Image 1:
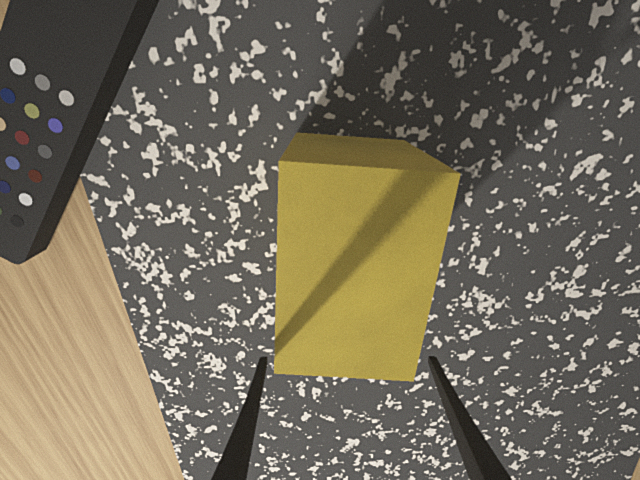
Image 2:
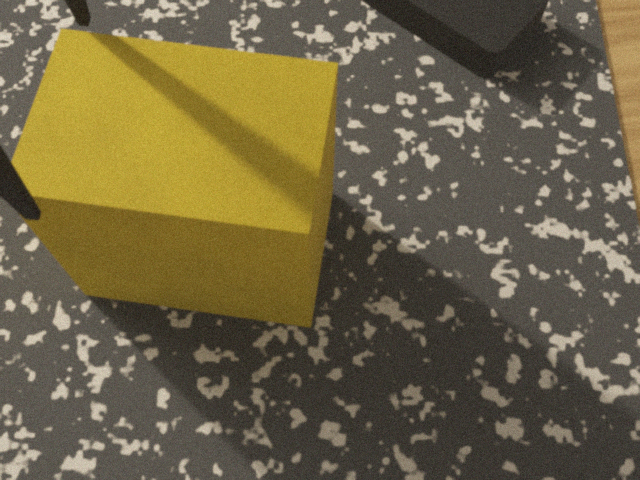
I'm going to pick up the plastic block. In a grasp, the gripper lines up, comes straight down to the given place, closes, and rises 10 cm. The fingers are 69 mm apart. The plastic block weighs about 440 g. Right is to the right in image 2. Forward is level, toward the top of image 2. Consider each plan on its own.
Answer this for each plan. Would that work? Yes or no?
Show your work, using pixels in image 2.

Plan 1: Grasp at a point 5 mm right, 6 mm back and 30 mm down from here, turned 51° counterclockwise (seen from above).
Open fingertips: [40, 118] and [168, 239]
Their height above the table: 57 mm
Way in: a finger hits the plastic block at [150, 205].
Answer: No

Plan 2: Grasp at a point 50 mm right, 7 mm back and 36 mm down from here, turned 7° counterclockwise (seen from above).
Open fingertips: [234, 106] and [233, 279]
Their height above the table: 50 mm
Way in: clear.
The fingers overlap it by 37 mm from their tips.
Width at the pads: 63 mm
Once gripped, the pads press on it about 10° from head-on.
Weight: about 440 g
Center of mass: [197, 191], 14 mm horizontally from the middle of where it's gripped
The pads can hold that.
Answer: Yes

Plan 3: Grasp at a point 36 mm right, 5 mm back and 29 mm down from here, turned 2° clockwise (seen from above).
Open fingertips: [171, 265] and [208, 90]
Their height above the table: 58 mm
Way in: clear.
The fingers overlap it by 30 mm from their tips.
Width at the pads: 61 mm
Once gripped, the pads press on it head-on.
Weight: about 440 g
Center of mass: [197, 191], 0 mm horizontally from the middle of where it's gripped
The pads can hold that.
Answer: Yes

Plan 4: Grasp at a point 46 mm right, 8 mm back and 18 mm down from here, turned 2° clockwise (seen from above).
Open fingertips: [197, 261] and [232, 80]
Their height above the table: 68 mm
Way in: clear.
The fingers overlap it by 20 mm from their tips.
Width at the pads: 61 mm
Once gripped, the pads press on it head-on.
Weight: about 440 g
Center of mass: [197, 191], 10 mm horizontally from the middle of where it's gripped
The pads can hold that.
Answer: Yes

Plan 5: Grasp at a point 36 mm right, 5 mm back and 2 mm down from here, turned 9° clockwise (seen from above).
Open fingertips: [141, 227] and [208, 44]
Their height above the table: 84 mm
Way in: clear.
The fingers overlap it by 4 mm from their tips.
Width at the pads: 61 mm
Once gripped, the pads press on it about 5° from head-on.
Weight: about 440 g
Center of mass: [197, 191], 2 mm horizontally from the middle of where it's gripped
The pads can hold that.
Answer: Yes

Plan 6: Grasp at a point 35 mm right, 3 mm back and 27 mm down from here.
Open fingertips: [170, 257] and [199, 83]
Their height above the table: 60 mm
Way in: clear.
The fingers overlap it by 28 mm from their tips.
Width at the pads: 61 mm
Once gripped, the pads press on it about 5° from head-on.
Weight: about 440 g
Center of mass: [197, 191], 3 mm horizontally from the middle of where it's gripped
The pads can hold that.
Answer: Yes

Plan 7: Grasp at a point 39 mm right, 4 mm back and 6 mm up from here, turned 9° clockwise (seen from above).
Open fingertips: [145, 212] and [213, 25]
Their height above the table: 92 mm
Way in: clear.
Between the pads: nothing. They close 4 mm short of it.
Answer: No

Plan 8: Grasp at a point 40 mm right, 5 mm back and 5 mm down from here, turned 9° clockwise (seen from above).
Open fingertips: [157, 233] and [221, 51]
Their height above the table: 81 mm
Way in: clear.
The fingers overlap it by 7 mm from their tips.
Width at the pads: 61 mm
Once gripped, the pads press on it about 5° from head-on.
Weight: about 440 g
Center of mass: [197, 191], 4 mm horizontally from the middle of where it's gripped
The pads can hold that.
Answer: Yes
